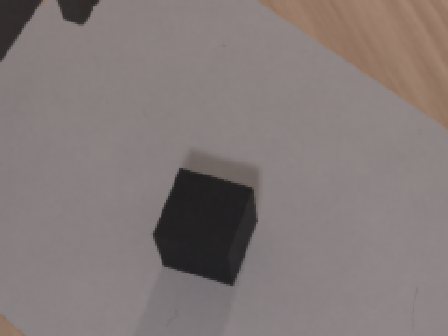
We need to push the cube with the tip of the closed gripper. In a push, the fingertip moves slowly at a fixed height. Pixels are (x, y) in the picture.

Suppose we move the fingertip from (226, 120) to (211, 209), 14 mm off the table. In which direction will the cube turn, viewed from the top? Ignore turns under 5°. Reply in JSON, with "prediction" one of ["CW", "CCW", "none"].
{"prediction": "none"}
